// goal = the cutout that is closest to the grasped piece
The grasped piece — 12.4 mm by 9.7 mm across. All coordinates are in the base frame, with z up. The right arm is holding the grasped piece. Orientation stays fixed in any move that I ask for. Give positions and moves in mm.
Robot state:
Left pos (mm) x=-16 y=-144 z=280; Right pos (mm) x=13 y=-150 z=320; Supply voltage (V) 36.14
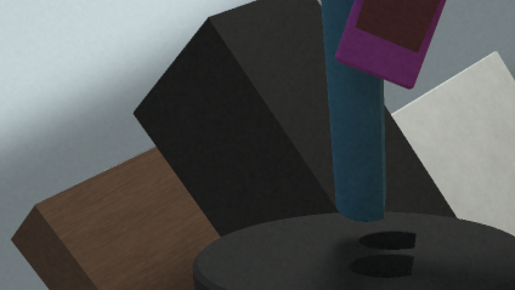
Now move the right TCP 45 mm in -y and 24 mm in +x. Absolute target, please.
x=37 y=-195 z=320
